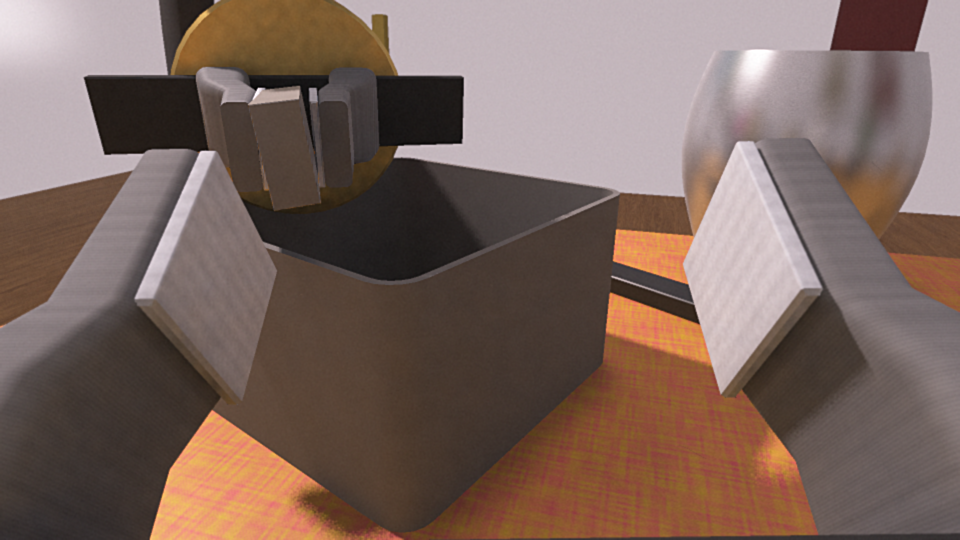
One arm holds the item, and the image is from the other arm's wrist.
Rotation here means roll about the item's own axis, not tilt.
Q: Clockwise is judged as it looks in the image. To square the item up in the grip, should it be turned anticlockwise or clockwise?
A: Clockwise
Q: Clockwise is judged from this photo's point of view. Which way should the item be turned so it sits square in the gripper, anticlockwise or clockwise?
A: Clockwise
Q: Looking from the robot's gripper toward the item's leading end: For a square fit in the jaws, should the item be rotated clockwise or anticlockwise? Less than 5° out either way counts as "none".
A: Anticlockwise
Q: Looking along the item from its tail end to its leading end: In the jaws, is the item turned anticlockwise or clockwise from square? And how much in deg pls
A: Clockwise, 6°
